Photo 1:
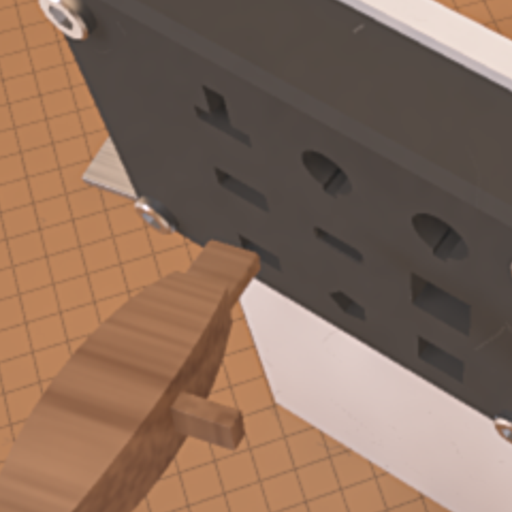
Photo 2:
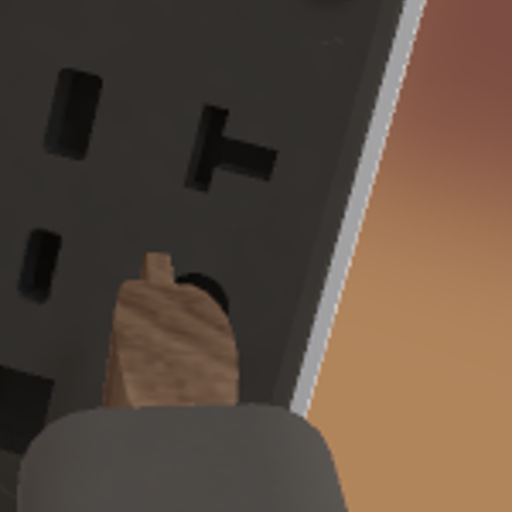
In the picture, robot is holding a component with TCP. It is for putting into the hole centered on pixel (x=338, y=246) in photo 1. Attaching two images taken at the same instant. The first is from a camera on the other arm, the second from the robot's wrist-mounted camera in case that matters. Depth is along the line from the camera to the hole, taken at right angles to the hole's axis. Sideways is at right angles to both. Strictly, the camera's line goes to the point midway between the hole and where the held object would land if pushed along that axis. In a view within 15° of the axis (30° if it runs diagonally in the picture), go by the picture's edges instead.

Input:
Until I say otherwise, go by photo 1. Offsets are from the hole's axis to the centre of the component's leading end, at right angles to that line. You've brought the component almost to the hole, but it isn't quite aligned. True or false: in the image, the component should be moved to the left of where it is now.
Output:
False
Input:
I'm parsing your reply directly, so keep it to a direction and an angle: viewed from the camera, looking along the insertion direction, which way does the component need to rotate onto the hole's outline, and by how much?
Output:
clockwise 5.1°
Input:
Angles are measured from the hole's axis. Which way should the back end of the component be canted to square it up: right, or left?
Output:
It should be canted left.
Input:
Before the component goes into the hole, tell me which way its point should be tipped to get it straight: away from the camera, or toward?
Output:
Toward
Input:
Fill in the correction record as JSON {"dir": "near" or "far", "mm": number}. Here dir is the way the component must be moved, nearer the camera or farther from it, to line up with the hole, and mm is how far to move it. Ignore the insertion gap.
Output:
{"dir": "far", "mm": 10.2}
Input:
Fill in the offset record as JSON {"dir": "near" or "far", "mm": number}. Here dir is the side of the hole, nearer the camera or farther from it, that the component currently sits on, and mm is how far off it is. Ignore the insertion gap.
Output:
{"dir": "near", "mm": 10.2}
